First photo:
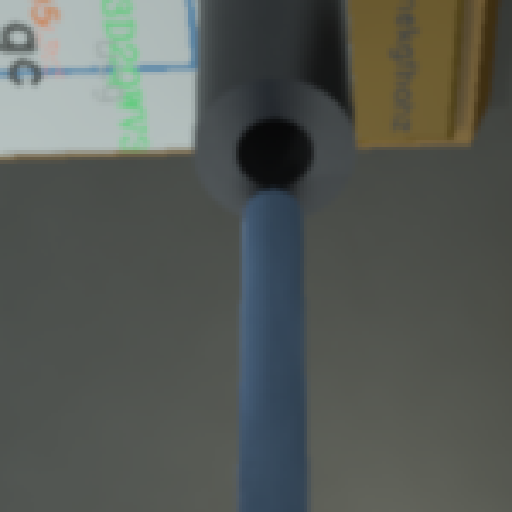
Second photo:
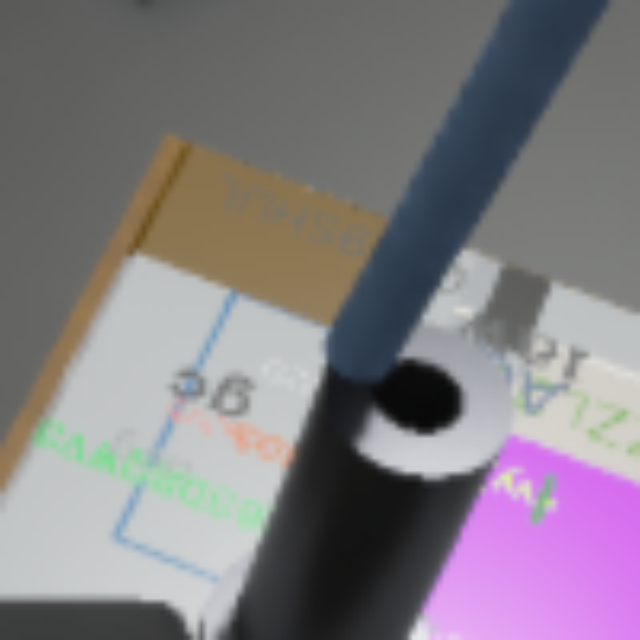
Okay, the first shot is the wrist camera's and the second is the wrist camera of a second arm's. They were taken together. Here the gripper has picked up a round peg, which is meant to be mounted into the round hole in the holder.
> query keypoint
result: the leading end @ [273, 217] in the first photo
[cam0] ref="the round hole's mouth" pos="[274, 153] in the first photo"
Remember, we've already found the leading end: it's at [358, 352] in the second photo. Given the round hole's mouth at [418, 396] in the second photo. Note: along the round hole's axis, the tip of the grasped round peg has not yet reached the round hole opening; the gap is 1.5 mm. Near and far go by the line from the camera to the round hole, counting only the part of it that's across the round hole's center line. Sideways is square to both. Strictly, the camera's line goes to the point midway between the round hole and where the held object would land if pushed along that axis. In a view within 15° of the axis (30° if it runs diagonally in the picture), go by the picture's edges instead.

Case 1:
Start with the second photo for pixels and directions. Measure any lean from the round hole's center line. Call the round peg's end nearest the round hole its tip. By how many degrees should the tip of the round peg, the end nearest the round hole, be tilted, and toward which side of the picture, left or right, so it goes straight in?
6° to the right
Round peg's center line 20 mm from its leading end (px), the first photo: [273, 381]
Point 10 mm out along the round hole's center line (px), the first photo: [275, 241]
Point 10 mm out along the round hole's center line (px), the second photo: [462, 294]
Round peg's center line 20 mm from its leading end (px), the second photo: [478, 143]
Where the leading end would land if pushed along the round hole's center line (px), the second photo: [352, 367]
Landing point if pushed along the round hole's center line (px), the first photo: [272, 204]
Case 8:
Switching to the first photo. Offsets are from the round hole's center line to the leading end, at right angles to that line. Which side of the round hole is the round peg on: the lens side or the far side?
the far side
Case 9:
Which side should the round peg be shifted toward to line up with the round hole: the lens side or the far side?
the lens side
